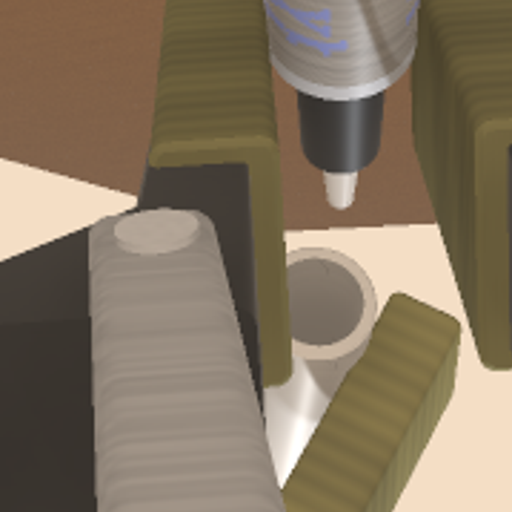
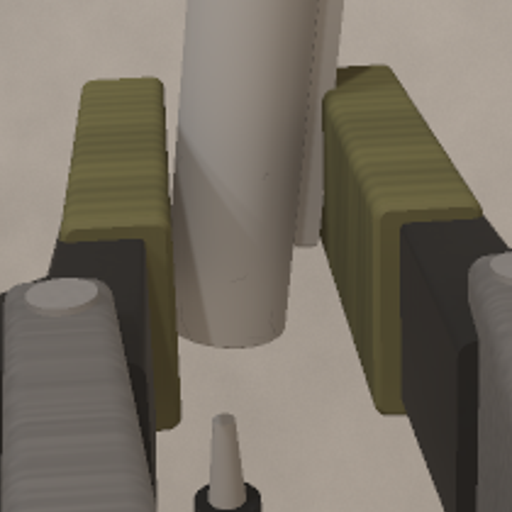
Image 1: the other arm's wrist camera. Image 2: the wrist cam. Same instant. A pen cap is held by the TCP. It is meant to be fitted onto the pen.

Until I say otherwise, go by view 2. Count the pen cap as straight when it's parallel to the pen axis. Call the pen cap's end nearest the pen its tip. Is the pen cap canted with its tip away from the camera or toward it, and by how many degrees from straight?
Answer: Tip toward the camera, 2°
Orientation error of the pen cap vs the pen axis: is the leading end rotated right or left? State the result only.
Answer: left
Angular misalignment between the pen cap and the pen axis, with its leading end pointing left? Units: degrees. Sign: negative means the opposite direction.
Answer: 7
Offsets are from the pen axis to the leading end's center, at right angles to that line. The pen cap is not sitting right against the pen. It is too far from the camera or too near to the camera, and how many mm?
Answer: Too near to the camera, by 4.5 mm.
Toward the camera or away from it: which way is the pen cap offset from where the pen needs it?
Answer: Toward
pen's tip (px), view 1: (340, 197)
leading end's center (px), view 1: (317, 301)
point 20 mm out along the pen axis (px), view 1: (339, 298)
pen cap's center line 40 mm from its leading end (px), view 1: (288, 435)
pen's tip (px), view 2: (223, 419)
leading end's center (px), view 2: (224, 322)
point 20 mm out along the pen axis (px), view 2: (216, 246)
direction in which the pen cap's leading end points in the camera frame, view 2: [-0.08, 0.96, 0.26]
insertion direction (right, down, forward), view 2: [0.04, 0.96, 0.29]
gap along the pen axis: 13.5 mm
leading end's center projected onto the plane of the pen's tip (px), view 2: (229, 441)
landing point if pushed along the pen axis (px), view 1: (315, 232)
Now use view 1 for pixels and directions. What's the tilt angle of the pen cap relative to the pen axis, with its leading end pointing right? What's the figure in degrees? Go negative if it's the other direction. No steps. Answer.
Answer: 5
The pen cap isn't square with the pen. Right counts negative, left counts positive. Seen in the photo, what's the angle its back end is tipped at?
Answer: 5°
